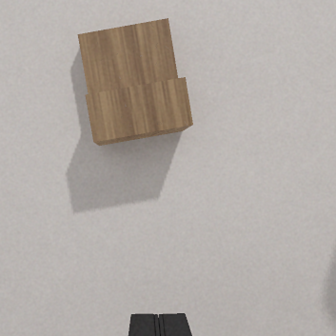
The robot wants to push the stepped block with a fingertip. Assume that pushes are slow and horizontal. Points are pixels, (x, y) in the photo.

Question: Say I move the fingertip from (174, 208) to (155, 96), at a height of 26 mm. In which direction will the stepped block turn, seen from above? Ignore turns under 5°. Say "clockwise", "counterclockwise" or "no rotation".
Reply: counterclockwise
